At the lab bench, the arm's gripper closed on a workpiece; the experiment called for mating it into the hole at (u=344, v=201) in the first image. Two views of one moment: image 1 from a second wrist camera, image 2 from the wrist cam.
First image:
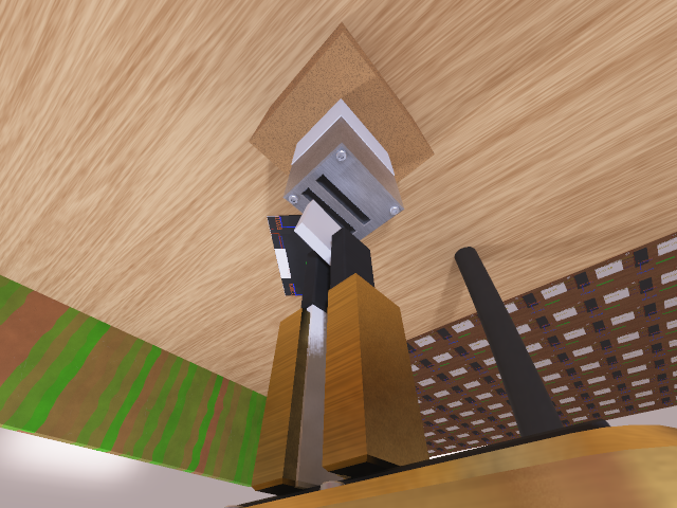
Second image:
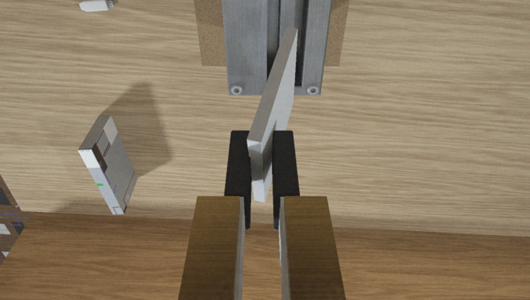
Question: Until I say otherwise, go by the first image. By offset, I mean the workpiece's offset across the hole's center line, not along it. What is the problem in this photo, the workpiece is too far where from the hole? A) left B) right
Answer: A
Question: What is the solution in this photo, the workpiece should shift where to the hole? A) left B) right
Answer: B
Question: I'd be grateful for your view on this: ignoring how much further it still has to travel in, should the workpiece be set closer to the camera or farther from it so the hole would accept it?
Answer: closer
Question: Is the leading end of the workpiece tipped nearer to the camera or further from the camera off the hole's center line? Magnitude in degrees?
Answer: 21° further
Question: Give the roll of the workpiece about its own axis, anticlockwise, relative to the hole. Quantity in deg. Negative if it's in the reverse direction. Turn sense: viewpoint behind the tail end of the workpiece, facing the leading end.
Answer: 0
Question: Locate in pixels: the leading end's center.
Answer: (336, 228)
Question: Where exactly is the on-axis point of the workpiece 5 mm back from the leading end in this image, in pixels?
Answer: (336, 230)
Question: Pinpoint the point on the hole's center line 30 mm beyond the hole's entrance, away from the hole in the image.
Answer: (345, 226)
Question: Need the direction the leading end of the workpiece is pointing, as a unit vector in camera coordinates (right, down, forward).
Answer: [0.00, -0.33, 0.94]
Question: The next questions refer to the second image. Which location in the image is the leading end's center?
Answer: (290, 68)
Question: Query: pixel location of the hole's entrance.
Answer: (273, 47)
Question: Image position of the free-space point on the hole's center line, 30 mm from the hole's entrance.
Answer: (274, 73)
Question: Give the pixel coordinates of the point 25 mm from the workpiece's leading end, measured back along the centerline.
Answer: (279, 105)
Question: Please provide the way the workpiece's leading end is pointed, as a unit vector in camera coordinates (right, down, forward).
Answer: [0.25, -0.81, 0.53]
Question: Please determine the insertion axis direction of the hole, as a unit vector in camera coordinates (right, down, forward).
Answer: [0.00, -0.66, 0.75]
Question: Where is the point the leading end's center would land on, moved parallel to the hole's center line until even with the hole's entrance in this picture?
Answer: (287, 47)
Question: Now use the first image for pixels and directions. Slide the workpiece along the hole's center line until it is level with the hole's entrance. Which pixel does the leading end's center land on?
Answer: (336, 208)
